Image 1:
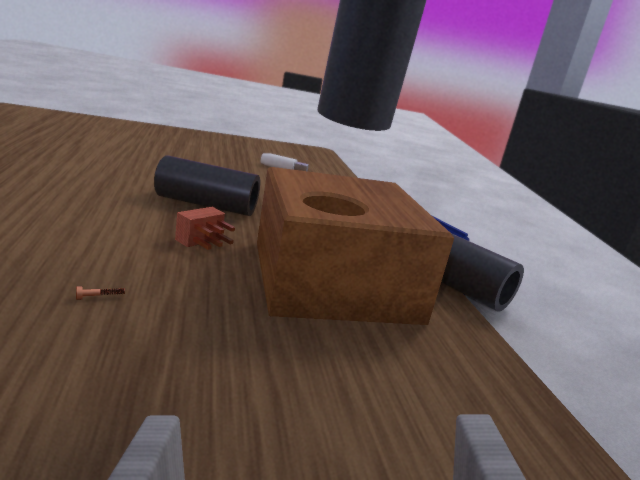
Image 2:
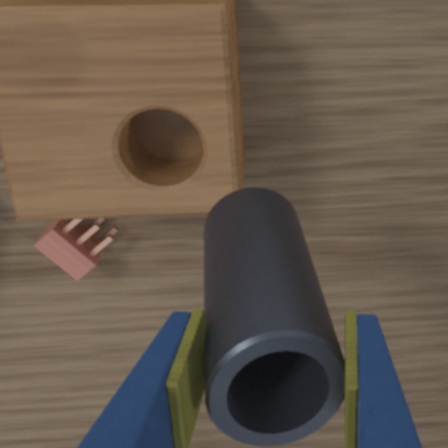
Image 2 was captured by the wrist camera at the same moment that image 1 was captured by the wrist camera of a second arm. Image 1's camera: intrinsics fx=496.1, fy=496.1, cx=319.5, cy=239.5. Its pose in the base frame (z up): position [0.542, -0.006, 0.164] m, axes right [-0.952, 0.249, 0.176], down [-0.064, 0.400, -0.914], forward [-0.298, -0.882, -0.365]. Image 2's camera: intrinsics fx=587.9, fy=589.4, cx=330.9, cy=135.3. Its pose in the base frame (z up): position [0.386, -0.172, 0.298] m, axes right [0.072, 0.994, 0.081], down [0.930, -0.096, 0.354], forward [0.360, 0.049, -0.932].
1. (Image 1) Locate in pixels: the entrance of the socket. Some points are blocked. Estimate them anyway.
(334, 202)
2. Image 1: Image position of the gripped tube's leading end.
(354, 117)
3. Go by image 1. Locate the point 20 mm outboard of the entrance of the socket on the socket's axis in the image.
(342, 163)
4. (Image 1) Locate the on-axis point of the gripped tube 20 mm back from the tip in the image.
(367, 64)
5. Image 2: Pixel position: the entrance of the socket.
(160, 150)
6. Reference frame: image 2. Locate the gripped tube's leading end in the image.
(252, 230)
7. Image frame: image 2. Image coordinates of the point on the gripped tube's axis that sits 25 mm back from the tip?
(259, 276)
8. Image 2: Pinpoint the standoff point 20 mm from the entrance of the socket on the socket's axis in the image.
(148, 172)
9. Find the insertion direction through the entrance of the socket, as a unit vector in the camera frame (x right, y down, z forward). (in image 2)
[-0.08, -0.35, 0.93]
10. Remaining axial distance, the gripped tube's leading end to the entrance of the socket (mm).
46 mm
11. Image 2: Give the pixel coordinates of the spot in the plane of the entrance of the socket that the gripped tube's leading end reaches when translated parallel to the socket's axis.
(257, 168)
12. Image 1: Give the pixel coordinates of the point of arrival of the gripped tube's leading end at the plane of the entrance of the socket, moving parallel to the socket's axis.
(331, 228)
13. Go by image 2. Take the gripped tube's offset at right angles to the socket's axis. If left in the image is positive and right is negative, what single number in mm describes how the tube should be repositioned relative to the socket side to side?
+36 mm
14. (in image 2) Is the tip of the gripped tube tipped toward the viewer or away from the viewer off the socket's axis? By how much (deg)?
3° away
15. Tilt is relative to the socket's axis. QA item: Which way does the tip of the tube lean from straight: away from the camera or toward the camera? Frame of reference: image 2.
The tip leans 3° away from the camera.
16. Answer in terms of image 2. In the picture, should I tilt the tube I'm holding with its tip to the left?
No
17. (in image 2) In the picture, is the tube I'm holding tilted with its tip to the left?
Yes
